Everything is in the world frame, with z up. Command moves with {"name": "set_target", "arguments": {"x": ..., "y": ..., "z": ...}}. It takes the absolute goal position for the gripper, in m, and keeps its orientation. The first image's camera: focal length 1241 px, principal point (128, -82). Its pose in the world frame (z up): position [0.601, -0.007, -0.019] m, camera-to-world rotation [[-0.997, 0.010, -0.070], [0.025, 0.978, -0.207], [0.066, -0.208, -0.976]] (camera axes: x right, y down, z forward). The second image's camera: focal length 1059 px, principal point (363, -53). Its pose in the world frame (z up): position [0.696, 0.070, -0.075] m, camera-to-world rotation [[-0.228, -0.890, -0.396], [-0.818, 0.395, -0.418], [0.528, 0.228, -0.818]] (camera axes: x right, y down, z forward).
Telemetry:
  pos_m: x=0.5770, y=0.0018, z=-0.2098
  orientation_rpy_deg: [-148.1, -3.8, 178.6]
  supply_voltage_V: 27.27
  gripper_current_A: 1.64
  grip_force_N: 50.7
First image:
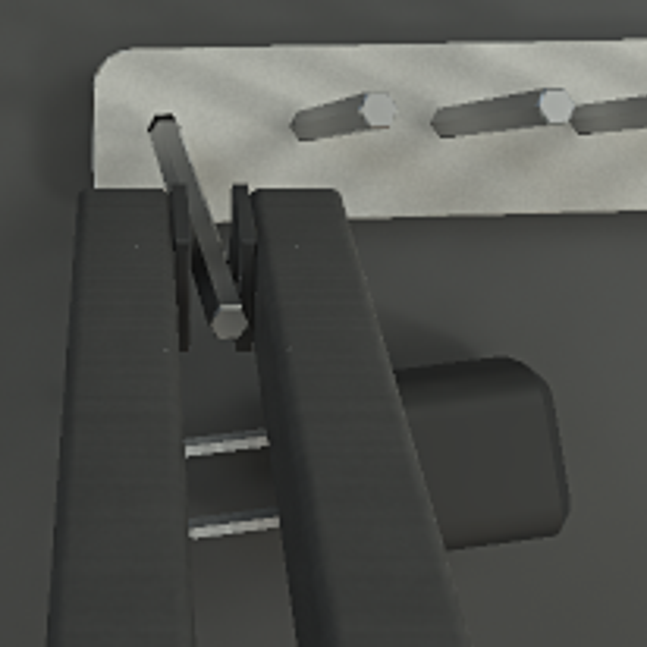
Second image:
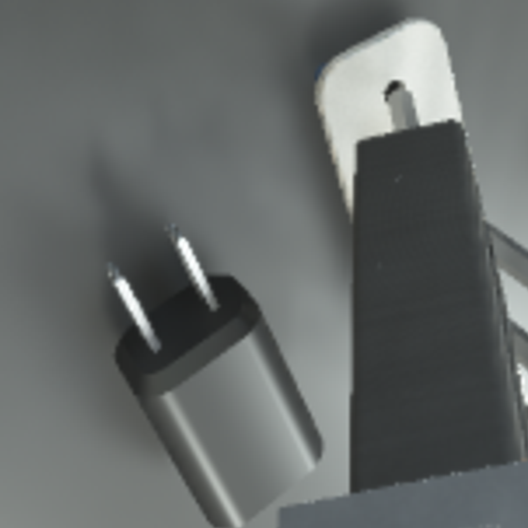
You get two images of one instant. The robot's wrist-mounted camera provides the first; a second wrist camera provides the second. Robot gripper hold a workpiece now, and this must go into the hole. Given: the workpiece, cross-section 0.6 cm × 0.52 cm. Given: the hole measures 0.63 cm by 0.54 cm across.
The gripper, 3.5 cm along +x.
{"name": "set_target", "arguments": {"x": 0.6120, "y": 0.0018, "z": -0.2098}}

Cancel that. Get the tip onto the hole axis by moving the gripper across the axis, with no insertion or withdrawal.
{"name": "set_target", "arguments": {"x": 0.5769, "y": 0.0008, "z": -0.2098}}
